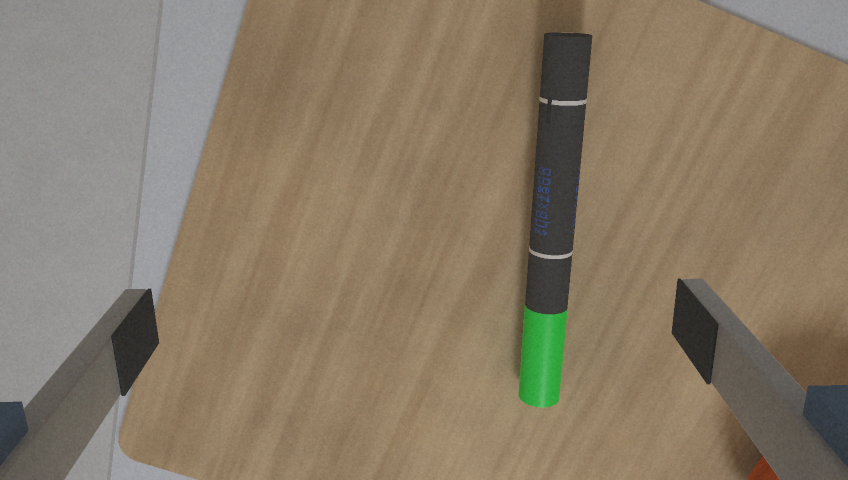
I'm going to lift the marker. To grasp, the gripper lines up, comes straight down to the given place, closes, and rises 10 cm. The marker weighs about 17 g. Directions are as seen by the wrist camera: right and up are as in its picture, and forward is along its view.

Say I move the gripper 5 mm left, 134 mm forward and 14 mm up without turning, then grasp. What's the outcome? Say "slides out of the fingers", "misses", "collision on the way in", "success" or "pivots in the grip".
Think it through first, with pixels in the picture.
Open fingertips: [270, 240] and [540, 236]
Their height above the table: 11 mm
Way in: a finger hits the marker at [554, 254].
Answer: collision on the way in
